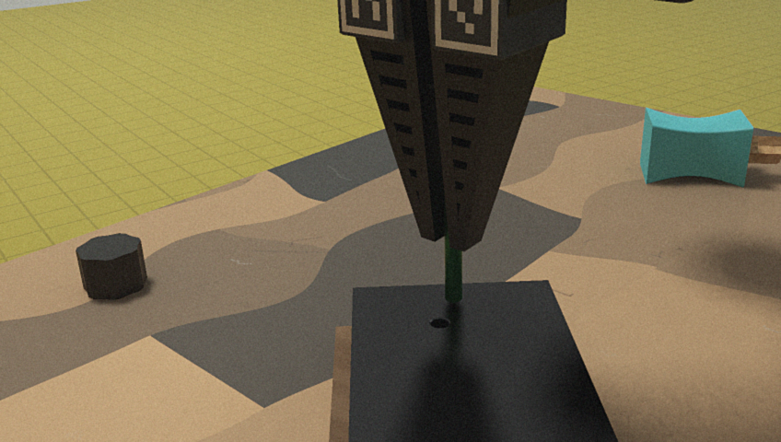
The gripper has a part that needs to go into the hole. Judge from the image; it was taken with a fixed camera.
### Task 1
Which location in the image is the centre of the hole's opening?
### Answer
(439, 322)

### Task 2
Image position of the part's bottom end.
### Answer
(453, 299)

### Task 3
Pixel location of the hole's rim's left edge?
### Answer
(430, 322)

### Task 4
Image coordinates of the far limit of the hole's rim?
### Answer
(440, 317)

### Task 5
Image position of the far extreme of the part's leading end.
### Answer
(453, 296)

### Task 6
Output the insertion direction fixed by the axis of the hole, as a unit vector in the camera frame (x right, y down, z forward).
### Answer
[0.03, 0.91, 0.41]

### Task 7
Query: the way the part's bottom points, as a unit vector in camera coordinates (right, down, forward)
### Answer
[0.04, 0.90, 0.43]

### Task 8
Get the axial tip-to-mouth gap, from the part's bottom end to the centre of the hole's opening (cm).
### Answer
0.08

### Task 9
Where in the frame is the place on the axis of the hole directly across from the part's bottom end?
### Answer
(439, 320)

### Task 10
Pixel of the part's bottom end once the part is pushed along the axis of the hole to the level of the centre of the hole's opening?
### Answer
(453, 302)

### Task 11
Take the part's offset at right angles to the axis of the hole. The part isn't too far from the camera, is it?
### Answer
Yes, it is.

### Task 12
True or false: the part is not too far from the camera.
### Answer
False

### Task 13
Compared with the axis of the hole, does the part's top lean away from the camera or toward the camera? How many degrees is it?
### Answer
2° toward

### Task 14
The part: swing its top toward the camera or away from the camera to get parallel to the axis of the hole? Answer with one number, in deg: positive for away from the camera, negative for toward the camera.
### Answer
2

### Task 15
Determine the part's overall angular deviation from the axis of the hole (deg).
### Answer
2
